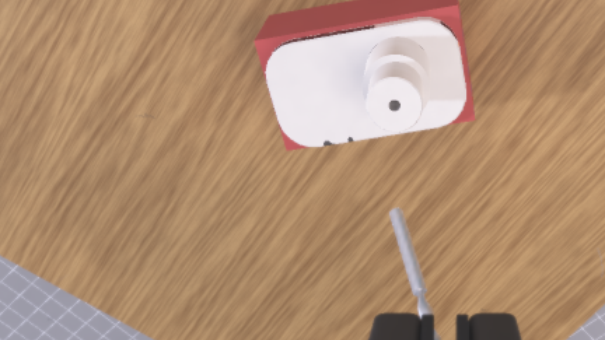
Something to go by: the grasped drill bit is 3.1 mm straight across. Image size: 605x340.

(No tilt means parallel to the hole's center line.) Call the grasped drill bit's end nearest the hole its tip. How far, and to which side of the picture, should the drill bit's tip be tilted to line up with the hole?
18° to the right
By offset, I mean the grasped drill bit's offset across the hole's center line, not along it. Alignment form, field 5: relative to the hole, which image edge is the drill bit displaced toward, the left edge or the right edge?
Right edge
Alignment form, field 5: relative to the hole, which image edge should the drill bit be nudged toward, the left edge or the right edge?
Left edge
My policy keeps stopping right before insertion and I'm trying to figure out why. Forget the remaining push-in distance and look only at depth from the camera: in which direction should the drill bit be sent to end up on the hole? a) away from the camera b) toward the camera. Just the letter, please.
b
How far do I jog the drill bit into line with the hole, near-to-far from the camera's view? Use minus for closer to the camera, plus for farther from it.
-3.0 mm
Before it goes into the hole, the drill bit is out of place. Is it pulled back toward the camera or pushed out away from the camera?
Pushed out
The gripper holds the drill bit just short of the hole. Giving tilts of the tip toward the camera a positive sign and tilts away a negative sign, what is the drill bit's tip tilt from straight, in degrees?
+24°
